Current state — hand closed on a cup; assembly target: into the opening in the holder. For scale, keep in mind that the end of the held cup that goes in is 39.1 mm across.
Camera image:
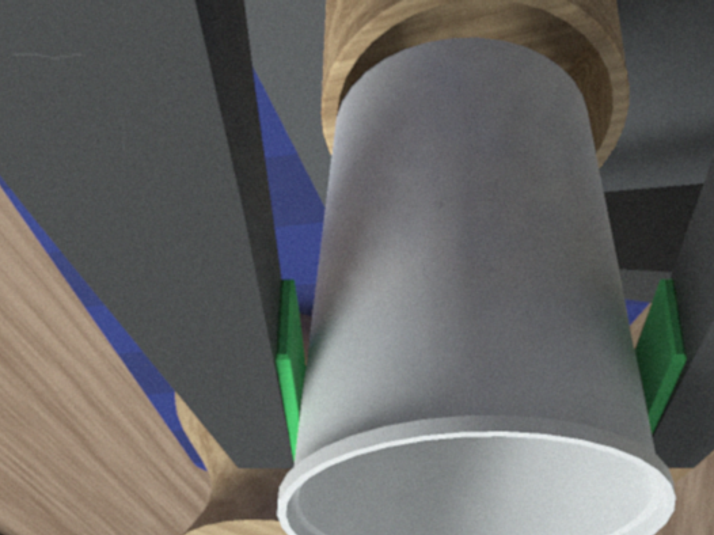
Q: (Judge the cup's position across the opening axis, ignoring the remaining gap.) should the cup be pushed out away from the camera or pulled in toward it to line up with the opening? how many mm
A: pushed out away from the camera, 2.0 mm

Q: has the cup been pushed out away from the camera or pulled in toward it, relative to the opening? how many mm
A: pulled in toward the camera, 2.0 mm

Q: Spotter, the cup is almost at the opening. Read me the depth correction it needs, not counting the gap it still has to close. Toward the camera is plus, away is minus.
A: -2.0 mm

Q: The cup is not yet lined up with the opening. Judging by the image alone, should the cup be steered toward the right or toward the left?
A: Toward the right

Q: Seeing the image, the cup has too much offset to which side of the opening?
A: The left

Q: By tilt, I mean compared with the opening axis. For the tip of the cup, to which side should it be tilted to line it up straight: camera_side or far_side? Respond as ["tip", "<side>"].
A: ["tip", "far_side"]

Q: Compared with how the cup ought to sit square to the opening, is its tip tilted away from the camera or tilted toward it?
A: Toward it
